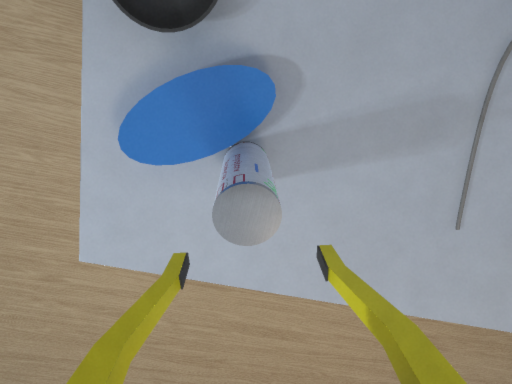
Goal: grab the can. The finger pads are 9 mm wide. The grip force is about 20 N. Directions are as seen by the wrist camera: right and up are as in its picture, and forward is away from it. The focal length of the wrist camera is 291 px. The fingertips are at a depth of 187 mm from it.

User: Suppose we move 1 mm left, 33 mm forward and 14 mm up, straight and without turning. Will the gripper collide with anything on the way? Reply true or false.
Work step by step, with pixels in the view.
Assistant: Path of the gripper's tip: [253, 254] to [251, 227]
Height above the table: 173 mm to 138 mm
Nothing is in the way.
Answer: false

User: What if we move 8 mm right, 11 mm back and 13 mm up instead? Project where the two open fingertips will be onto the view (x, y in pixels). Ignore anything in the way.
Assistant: [198, 241] and [333, 234]

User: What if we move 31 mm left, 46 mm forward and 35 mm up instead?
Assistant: [163, 201] and [265, 196]

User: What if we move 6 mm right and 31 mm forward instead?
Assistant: [206, 248] and [315, 242]

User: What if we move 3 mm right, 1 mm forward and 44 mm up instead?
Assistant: [193, 189] and [320, 183]
